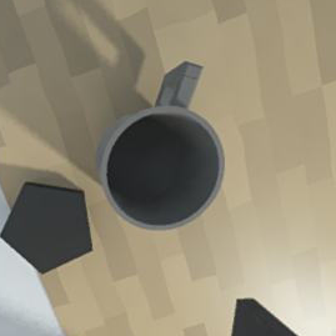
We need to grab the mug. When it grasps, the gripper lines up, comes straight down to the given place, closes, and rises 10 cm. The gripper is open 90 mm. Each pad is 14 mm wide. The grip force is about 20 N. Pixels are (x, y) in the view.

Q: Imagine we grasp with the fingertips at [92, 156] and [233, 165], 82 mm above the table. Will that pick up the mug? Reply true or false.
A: true
